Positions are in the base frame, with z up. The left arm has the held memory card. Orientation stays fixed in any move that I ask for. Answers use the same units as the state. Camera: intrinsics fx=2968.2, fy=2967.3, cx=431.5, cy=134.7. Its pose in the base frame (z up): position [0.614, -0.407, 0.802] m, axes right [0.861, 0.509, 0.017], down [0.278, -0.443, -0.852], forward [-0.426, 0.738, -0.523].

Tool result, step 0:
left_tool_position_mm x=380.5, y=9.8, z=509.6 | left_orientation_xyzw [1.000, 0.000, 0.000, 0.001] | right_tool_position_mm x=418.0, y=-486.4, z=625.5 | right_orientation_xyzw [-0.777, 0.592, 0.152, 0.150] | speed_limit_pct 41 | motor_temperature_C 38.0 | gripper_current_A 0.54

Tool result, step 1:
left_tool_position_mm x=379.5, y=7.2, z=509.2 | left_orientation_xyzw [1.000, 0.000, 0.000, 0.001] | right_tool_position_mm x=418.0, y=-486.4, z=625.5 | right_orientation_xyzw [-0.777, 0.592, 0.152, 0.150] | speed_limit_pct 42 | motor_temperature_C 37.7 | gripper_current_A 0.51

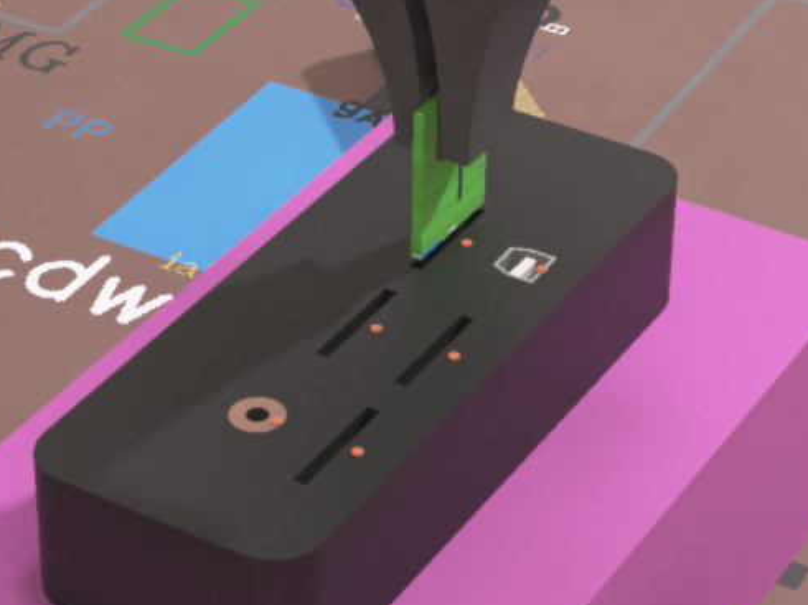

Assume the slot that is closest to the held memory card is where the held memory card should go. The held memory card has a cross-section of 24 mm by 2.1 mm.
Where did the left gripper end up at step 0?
x=380.5, y=9.8, z=509.6
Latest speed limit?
42%
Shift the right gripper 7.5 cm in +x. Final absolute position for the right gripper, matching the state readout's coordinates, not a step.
x=493.0, y=-486.4, z=625.5
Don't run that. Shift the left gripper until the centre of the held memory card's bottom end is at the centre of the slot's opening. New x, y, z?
x=379.5, y=7.2, z=507.3
